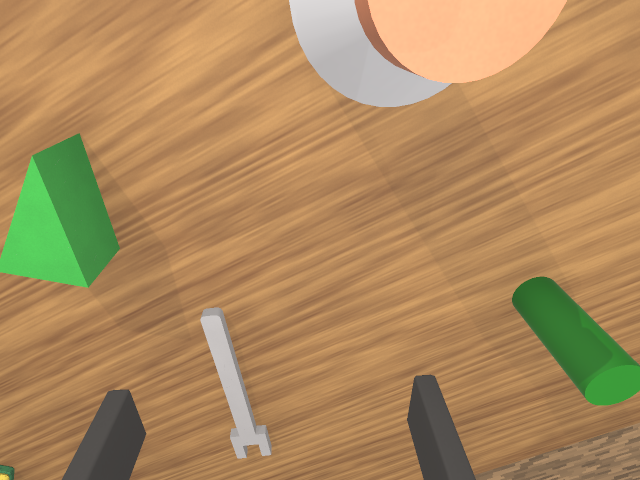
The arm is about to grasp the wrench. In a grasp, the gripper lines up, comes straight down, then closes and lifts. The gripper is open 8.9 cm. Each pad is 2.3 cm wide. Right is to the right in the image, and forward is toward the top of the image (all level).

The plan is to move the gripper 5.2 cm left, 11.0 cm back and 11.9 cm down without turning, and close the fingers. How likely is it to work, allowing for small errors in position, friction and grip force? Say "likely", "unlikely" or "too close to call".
too close to call

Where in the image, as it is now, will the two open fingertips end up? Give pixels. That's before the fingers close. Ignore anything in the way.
(163, 366) and (283, 360)

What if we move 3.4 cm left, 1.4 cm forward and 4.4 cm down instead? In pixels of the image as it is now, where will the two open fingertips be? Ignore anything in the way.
(87, 294) and (306, 286)

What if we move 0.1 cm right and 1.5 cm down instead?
(159, 372) and (402, 361)

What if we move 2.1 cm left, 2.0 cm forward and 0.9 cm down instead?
(69, 346) and (347, 334)
